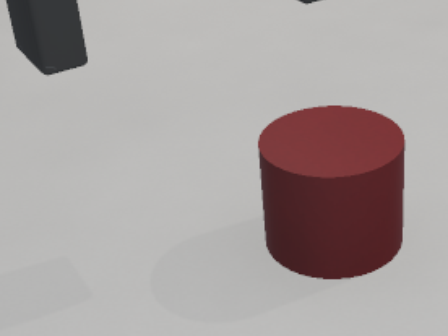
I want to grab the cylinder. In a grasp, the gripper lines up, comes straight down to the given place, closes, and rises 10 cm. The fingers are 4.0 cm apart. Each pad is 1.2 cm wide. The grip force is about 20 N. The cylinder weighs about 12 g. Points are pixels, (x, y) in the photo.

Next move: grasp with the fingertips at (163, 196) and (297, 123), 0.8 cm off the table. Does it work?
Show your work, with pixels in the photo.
Way in: clear.
Between the pads: nothing. They close 0.9 cm to the side of it.
Answer: No.
